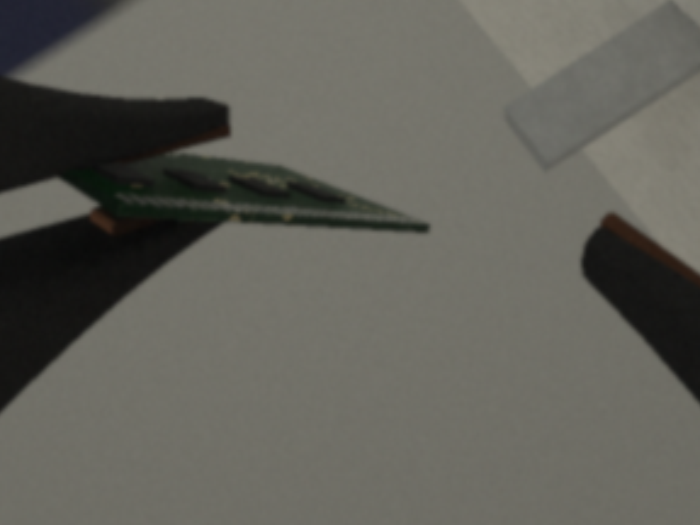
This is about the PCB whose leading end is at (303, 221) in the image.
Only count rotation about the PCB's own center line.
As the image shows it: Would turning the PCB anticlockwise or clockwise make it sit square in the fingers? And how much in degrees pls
19 deg anticlockwise
